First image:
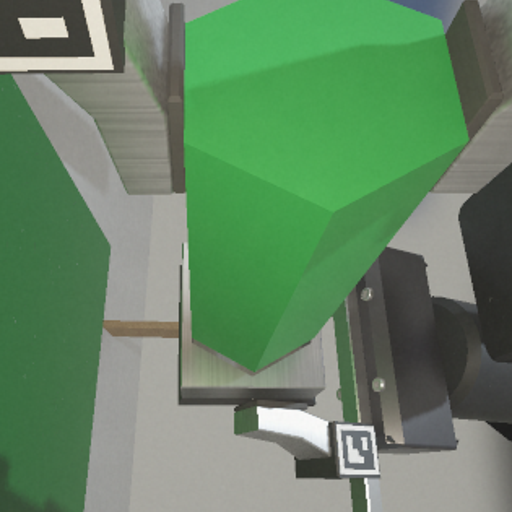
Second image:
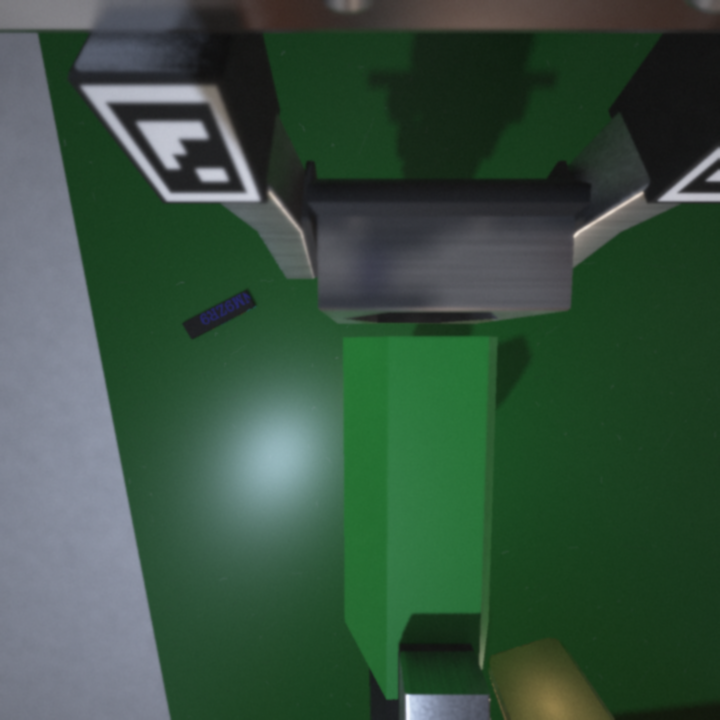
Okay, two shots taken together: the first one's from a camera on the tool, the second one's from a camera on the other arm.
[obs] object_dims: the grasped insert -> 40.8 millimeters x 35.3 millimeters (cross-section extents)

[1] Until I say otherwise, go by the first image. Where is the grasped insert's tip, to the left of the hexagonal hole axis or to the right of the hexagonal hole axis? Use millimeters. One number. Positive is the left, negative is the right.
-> 0.1

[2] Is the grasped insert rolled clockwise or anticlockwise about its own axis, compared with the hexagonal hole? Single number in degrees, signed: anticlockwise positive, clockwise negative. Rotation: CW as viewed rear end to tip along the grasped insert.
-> 0
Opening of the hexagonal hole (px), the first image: (250, 310)
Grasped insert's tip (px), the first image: (251, 304)
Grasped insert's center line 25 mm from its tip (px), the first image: (262, 266)
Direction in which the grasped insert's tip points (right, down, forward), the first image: [0.02, 0.32, 0.95]
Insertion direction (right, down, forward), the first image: [0.02, 0.33, 0.95]
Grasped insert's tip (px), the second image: (420, 337)
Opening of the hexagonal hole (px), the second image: (420, 318)
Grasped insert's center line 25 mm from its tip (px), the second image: (419, 430)
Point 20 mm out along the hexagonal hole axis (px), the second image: (419, 394)
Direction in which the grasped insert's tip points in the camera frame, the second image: [0.00, -1.00, -0.07]
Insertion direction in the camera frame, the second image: [0.00, -1.00, -0.07]
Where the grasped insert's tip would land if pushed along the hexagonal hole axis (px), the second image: (420, 318)
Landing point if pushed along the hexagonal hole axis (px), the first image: (249, 310)
